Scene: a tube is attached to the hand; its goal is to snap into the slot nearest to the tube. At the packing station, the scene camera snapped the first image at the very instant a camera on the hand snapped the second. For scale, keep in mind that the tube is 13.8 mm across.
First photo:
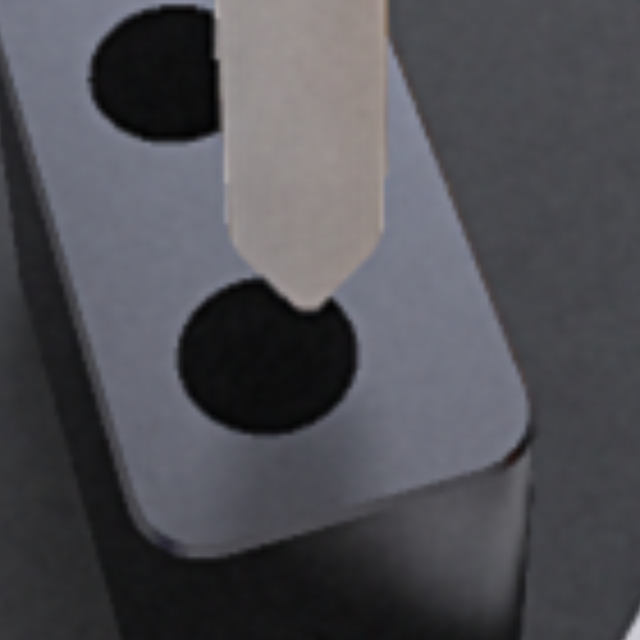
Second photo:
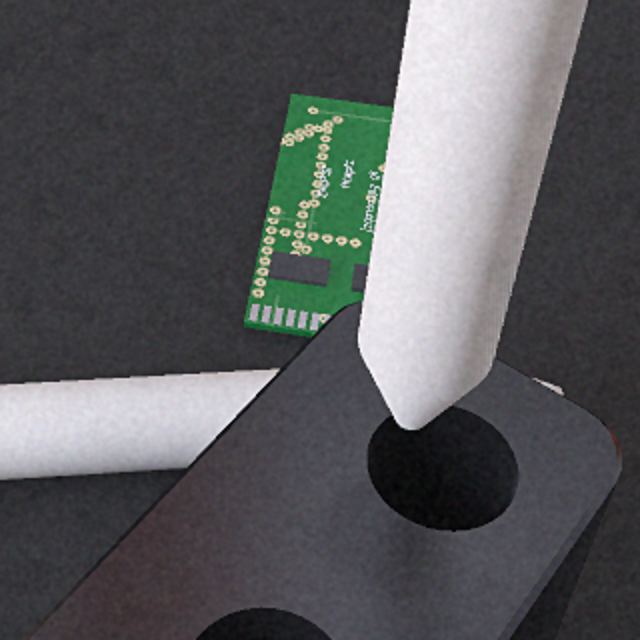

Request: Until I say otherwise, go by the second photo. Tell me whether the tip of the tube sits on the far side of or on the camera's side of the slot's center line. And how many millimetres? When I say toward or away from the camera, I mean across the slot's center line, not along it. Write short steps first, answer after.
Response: The second photo: tip at [410, 416], slot at [442, 465]
The first photo: tip at [308, 292], slot at [267, 354]
Let g be the gap along the axis, d the offset away from the second photo's camera, and s the offset to the right in the second photo
s ≈ -4.5 mm
In the second photo it looks 4.0 mm out along the axis: 0.59 g + 0.81 d + 0.02 s = 4.0
In the first photo it looks 5.3 mm out along the axis: 0.52 g - 0.7 d - 0.5 s = 5.3
Solving: g = 6.4 mm, d = 0.4 mm
So: 0.4 mm to the far side
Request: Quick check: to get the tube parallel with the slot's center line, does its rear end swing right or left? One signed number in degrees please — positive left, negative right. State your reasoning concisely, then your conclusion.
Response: Tip at [410, 416]
50 mm back along its center line: [485, 58]
If it were straight, that would be at [485, 58]
The difference has a component of 0.0 px left
At about 12.11 px/mm, that's 0.0 / 12.11 = 0.0 mm
Its rear end leans asin(0.0 / 50) = 0° that way
So: 0
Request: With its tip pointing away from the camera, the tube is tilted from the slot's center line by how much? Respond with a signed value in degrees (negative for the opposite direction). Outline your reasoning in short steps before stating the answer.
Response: If it were straight, the tube would be seen about 37° from end-on
It's seen about 37° from end-on
Its rear end leans 37 - 37 = 0°
So: 0
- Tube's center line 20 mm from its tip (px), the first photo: [304, 166]
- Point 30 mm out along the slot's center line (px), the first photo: [259, 167]
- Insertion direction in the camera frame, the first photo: [-0.01, 0.68, 0.73]
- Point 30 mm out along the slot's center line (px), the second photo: [486, 283]
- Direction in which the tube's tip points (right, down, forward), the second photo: [-0.03, 0.72, 0.69]
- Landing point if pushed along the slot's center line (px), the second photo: [403, 451]
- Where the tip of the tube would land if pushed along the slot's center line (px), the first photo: [308, 330]
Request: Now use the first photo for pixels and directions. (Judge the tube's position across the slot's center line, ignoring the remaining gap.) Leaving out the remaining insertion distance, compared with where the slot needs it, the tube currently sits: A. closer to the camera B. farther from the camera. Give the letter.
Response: B
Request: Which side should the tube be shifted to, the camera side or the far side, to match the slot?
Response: The camera side, 2.3 mm.
